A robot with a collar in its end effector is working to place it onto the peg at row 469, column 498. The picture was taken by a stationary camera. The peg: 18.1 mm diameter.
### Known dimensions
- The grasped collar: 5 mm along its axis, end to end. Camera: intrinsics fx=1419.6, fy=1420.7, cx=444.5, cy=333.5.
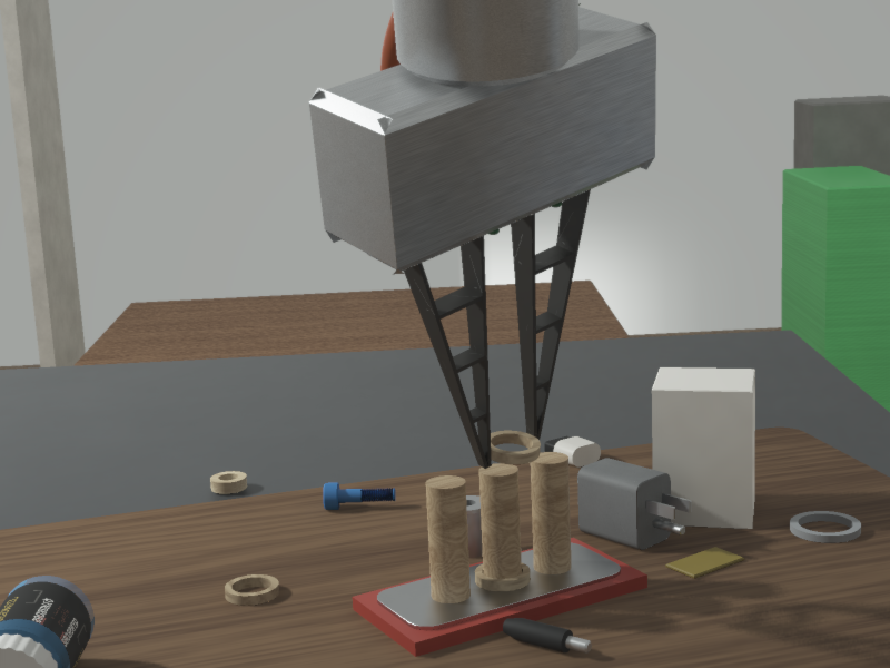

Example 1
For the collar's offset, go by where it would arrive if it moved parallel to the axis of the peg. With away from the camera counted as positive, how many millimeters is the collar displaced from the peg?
-8.6 mm

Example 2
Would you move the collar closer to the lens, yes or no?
No

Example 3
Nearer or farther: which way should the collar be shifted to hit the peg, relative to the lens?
Farther

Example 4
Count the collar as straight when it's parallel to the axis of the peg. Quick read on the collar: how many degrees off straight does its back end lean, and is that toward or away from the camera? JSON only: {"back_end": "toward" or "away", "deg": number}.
{"back_end": "toward", "deg": 7}

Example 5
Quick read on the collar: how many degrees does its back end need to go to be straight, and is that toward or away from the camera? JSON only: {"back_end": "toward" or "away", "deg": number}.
{"back_end": "away", "deg": 7}

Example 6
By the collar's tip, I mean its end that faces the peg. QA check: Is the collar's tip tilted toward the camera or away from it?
The tip is tilted 7° away from the camera.

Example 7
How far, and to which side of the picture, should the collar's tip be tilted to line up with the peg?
5° to the right

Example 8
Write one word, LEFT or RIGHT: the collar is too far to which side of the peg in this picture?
RIGHT

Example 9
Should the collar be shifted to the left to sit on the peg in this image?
Yes
